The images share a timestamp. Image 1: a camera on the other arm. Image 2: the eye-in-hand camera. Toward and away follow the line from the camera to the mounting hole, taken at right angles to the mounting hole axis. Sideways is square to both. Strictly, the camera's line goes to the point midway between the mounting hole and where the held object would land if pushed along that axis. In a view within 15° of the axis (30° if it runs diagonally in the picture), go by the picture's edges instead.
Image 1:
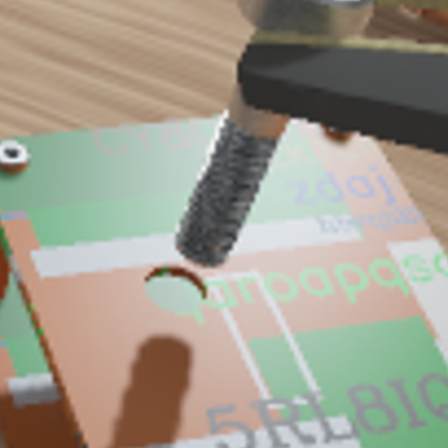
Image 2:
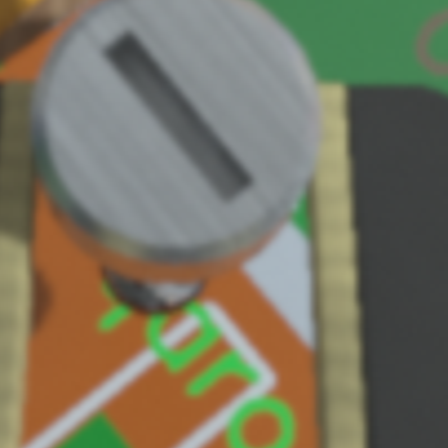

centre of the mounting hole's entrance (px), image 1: x=175, y=288
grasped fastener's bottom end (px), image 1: x=201, y=247
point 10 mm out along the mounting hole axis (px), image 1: x=189, y=236
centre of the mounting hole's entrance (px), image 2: x=155, y=261
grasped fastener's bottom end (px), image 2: x=154, y=255
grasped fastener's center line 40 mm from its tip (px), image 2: x=172, y=144
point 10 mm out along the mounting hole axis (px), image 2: x=155, y=227
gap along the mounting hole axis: 9.0 mm
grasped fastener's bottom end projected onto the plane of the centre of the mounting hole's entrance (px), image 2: x=154, y=284
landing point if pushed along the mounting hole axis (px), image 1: x=188, y=294
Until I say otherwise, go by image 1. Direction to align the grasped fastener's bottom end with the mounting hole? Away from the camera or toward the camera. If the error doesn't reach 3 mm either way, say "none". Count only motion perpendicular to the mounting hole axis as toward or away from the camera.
none
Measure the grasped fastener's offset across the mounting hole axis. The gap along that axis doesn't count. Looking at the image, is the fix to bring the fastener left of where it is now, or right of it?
The fix is to bring it left.
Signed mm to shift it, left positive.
1.8 mm
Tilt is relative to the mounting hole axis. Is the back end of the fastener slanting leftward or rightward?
It slants rightward.
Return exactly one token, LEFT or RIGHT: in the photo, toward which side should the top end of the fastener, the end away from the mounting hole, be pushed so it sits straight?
LEFT
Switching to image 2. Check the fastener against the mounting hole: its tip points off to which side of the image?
Left
